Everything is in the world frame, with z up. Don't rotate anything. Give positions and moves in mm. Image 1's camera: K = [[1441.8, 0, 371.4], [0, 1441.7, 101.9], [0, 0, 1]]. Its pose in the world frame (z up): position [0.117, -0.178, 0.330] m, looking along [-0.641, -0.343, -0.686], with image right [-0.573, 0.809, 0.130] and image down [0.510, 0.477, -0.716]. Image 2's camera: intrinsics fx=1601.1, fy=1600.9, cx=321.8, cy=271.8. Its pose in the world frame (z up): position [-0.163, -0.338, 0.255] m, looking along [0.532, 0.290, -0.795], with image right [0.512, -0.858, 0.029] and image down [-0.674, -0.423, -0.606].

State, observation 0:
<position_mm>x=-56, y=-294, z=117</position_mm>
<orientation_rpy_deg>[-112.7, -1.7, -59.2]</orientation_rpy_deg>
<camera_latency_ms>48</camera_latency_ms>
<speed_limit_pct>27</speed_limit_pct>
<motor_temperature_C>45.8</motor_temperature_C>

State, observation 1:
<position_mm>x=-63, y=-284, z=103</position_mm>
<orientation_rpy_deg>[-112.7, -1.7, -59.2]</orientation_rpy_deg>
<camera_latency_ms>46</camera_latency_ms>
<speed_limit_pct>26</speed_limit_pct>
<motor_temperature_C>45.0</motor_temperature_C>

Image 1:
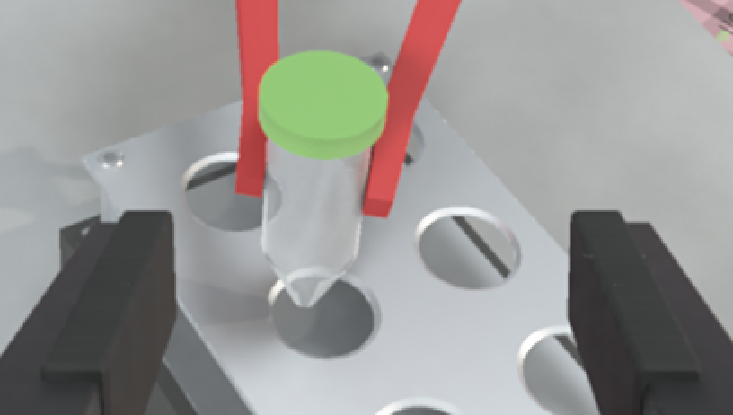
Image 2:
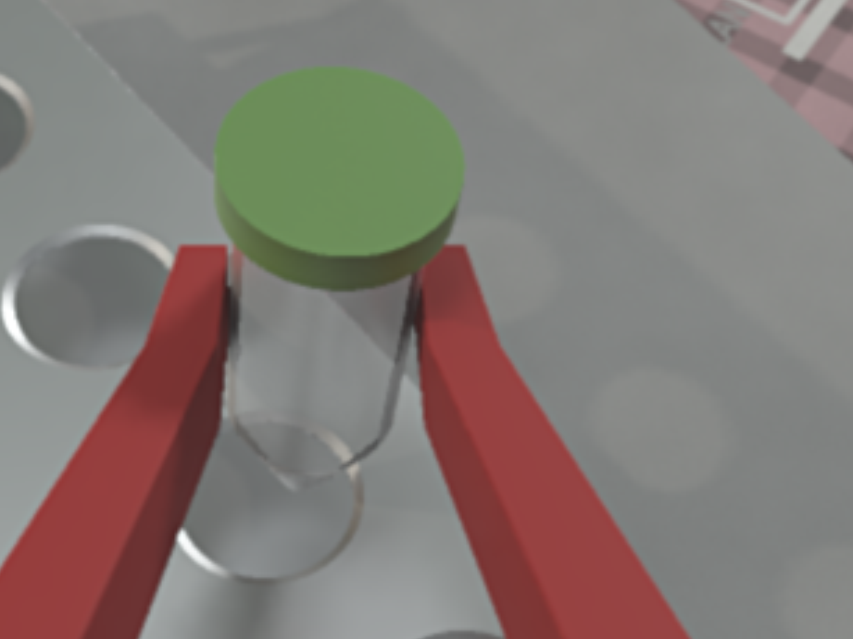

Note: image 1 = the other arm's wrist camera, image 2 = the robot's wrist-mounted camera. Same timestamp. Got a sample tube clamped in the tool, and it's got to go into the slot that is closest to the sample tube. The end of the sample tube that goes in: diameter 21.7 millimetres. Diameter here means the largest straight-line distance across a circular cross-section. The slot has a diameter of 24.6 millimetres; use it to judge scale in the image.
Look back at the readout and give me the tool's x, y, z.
x=-63, y=-284, z=103
